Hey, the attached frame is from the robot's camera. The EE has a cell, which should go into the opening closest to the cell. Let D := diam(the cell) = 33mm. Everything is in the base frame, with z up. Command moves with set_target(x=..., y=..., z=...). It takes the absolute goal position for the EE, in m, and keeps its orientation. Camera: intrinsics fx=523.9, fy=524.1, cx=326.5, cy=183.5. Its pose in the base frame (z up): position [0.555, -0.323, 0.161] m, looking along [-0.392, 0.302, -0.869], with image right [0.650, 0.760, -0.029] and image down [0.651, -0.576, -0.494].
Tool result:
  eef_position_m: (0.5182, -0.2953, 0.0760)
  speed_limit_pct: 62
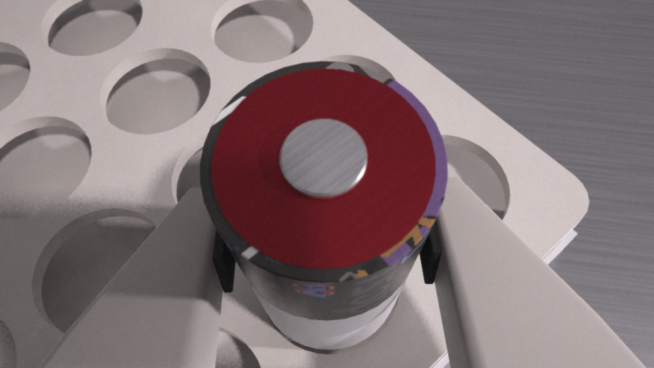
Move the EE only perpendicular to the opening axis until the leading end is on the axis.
set_target(x=0.5183, y=-0.2951, z=0.0760)
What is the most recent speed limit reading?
62%
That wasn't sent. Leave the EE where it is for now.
set_target(x=0.5182, y=-0.2953, z=0.0760)
